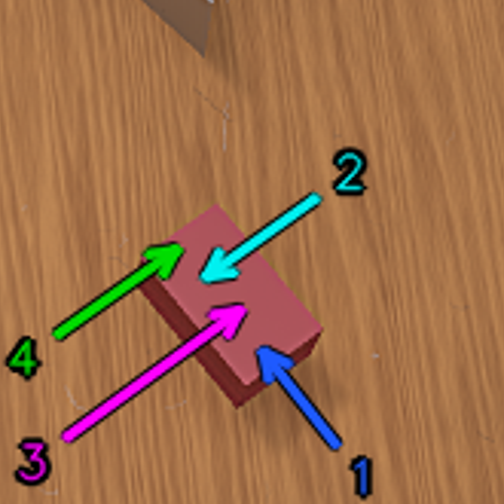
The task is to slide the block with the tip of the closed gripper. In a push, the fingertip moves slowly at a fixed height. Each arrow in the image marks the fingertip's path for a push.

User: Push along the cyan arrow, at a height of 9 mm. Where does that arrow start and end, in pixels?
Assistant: From [315, 198] to [206, 276]

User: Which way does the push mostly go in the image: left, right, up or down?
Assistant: left

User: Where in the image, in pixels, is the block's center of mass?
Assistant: [227, 307]

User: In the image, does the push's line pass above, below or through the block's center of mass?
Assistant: Above it

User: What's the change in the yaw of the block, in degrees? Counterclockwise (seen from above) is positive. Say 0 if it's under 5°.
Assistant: 29
